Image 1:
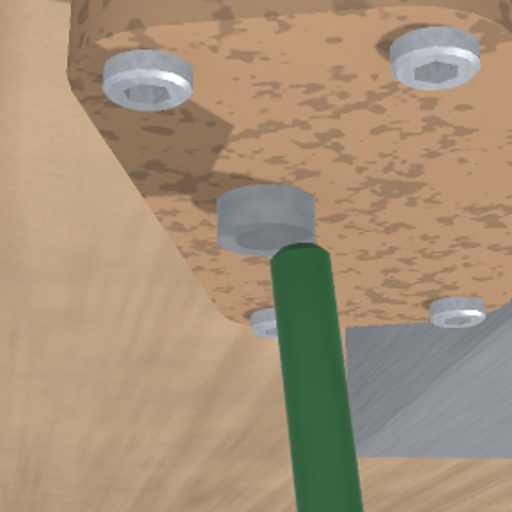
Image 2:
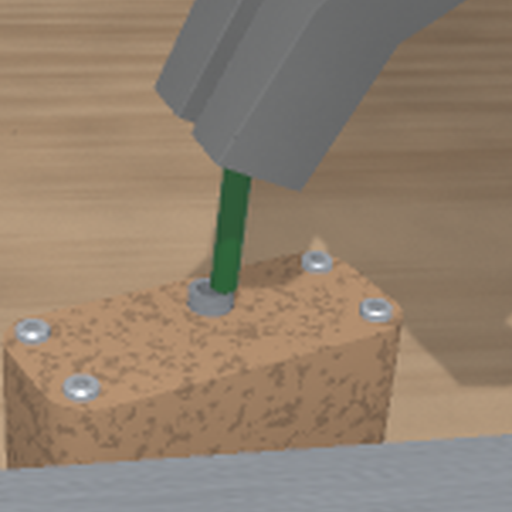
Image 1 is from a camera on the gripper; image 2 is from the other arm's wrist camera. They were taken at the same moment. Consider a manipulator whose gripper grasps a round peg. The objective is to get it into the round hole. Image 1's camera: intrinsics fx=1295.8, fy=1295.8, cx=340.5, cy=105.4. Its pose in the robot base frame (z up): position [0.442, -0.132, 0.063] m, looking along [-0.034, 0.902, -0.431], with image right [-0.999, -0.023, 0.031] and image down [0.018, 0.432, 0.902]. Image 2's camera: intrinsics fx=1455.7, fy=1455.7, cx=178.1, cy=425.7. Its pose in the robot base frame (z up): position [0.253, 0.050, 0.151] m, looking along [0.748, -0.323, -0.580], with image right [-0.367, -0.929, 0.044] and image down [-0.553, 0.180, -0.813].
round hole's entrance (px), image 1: (266, 240)
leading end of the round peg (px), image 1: (298, 249)
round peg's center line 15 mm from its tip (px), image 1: (322, 447)
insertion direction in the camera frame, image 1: [-0.03, -0.90, 0.43]
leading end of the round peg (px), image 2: (223, 288)
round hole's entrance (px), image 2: (211, 288)
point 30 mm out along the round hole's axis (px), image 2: (222, 119)
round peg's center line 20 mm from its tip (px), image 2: (236, 183)
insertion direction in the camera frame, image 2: [-0.04, 0.81, 0.58]
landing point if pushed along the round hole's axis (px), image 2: (222, 295)
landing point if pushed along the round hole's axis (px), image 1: (298, 234)
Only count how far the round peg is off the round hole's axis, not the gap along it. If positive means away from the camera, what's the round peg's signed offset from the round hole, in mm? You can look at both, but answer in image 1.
-1.1 mm
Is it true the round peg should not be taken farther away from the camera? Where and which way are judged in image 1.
No
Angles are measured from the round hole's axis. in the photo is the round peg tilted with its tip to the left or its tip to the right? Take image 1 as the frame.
left
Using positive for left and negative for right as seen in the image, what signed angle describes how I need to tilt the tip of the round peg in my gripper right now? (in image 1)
-5.5°
